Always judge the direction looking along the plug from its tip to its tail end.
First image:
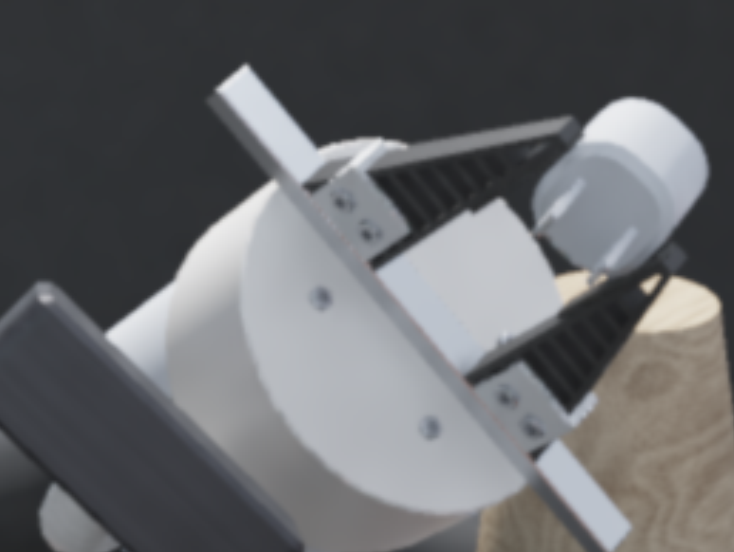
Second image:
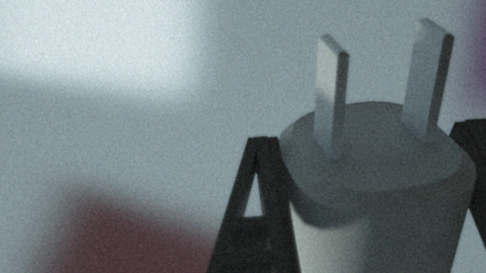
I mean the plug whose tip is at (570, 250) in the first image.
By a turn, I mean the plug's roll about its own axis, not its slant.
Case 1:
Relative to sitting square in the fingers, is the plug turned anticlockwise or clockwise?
Anticlockwise
